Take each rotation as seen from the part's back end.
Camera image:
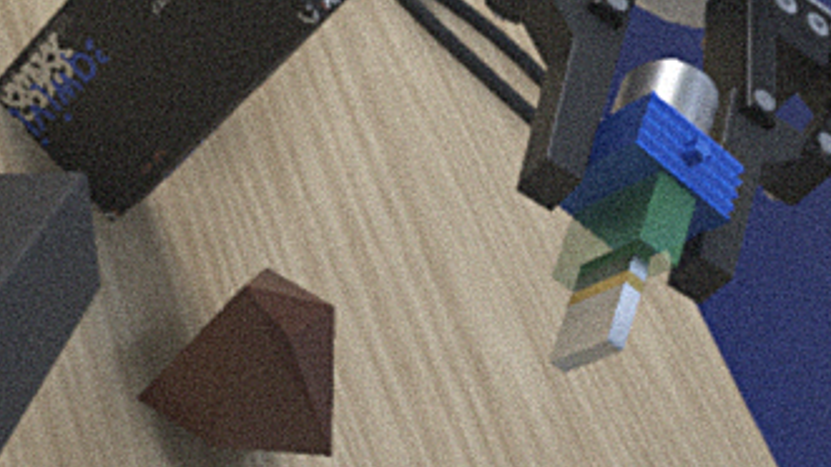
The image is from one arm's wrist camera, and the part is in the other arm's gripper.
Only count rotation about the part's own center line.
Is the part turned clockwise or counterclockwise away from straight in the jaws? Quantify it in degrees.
10° counterclockwise

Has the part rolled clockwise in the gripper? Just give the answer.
no
